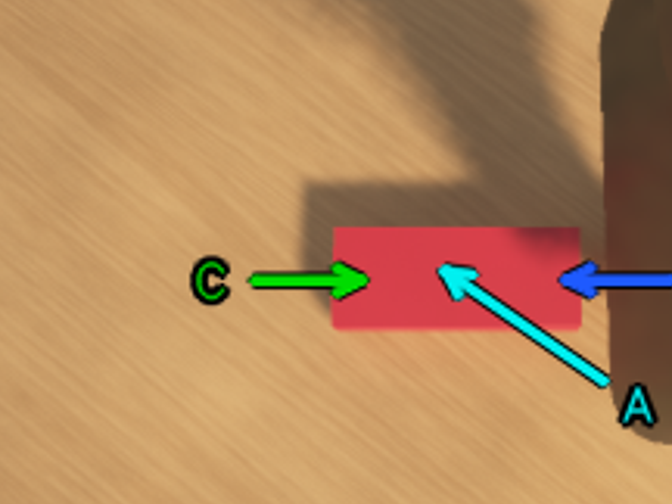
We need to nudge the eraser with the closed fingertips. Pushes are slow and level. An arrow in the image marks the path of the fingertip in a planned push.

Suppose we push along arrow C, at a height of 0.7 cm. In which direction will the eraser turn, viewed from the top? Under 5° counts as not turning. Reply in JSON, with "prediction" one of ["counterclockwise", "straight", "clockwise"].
{"prediction": "straight"}
